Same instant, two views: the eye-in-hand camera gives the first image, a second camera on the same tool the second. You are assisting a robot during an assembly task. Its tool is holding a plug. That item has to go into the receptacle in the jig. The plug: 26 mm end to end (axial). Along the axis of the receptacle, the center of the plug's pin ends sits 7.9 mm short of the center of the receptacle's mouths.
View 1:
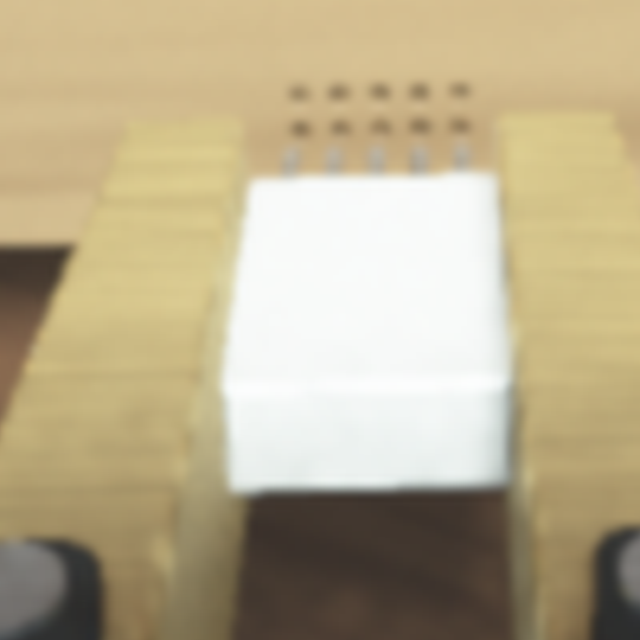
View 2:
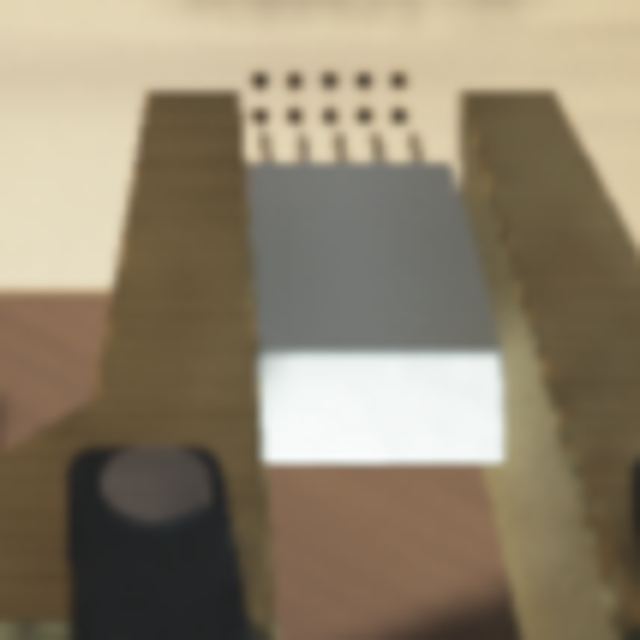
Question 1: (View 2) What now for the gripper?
It's lined up and straight, so push it straight in.
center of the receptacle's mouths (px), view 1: (379, 112)
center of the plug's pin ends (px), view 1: (377, 172)
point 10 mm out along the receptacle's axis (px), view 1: (376, 191)
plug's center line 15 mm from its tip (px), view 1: (372, 312)
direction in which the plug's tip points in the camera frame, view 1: [-0.02, -0.36, 0.93]
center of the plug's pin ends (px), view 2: (339, 157)
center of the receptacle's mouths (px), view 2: (329, 98)
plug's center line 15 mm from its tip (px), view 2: (360, 289)
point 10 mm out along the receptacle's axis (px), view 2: (341, 172)
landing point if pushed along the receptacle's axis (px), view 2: (329, 100)
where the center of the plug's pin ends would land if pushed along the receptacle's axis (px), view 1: (379, 110)
